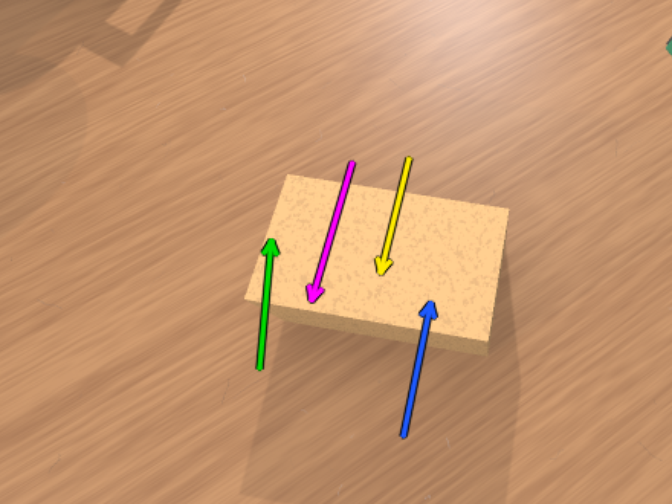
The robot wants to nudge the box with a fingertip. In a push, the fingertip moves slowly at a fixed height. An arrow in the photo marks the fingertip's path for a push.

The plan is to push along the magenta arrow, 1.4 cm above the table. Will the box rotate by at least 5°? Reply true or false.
true
